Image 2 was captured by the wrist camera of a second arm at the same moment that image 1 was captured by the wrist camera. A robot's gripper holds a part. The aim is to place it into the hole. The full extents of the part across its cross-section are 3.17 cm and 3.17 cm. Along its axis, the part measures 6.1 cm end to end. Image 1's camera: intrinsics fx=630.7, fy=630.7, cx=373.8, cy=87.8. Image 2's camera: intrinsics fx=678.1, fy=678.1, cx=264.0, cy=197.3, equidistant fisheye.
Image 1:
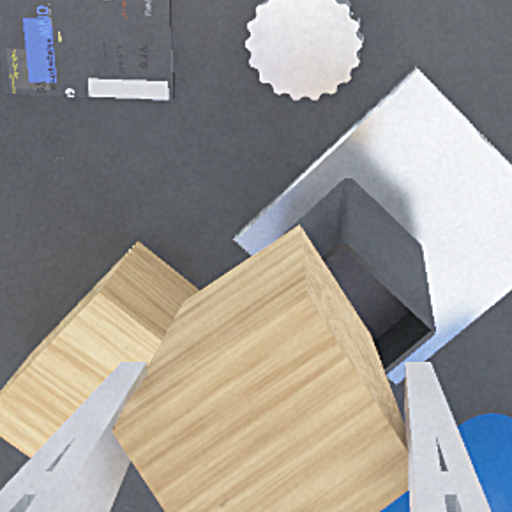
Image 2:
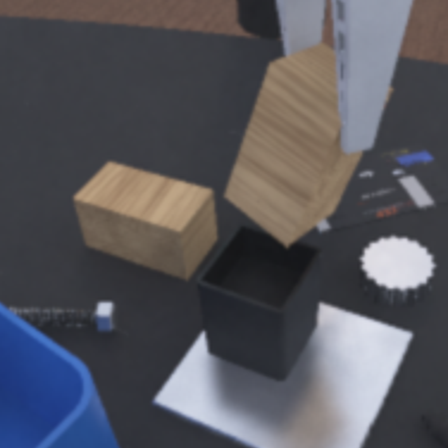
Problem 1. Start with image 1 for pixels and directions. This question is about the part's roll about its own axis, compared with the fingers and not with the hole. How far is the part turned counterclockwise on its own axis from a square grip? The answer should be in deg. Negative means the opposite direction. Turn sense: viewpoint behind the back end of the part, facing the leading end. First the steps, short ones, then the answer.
Across its leading end, its midline runs from (220, 358) to (335, 279)
Square in the fingers, that would run from (210, 321) to (345, 315)
So it's rolled about 33° counterclockwise
So: 33
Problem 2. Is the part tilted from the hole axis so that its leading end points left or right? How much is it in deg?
left, 5 degrees
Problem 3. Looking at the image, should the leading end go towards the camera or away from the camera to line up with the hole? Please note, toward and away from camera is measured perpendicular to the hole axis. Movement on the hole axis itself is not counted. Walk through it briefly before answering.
Image 1: leading end at (278, 318), hole at (341, 329)
Image 2: leading end at (280, 204), hole at (260, 265)
Let g be the gap along the axis, d the offset away from image 1's camera, and s the offset to the right in image 1
s ≈ -16.0 mm
In image 1 it looks -1.4 mm out along the axis: 0.57 g + 0.82 d + 0.06 s = -1.4
In image 2 it looks 23.2 mm out along the axis: 0.7 g - 0.1 d - 0.71 s = 23.2
Solving: g = 15.3 mm, d = -11.2 mm
So: away
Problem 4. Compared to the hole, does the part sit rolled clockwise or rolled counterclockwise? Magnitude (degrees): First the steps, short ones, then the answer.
Across its leading end, its midline runs from (220, 358) to (335, 279)
Matched to the hole, that would run from (230, 369) to (326, 268)
So it's rolled about 13° clockwise
So: clockwise, 13 degrees
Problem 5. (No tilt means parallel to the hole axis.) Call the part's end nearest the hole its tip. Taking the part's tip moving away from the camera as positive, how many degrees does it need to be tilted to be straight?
-17°
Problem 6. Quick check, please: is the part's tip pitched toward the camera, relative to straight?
No
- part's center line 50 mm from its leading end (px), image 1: (274, 418)
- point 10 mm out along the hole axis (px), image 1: (339, 353)
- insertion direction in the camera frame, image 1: [0.00, -0.24, 0.97]
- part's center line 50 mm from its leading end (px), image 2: (322, 101)
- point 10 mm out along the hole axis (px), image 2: (259, 246)
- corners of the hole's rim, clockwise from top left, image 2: (241, 225), (318, 250), (281, 309), (200, 280)
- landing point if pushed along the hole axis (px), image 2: (280, 233)
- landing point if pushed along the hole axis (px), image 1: (287, 283)
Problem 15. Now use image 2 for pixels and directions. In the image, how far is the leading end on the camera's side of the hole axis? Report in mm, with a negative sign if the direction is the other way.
-17.6
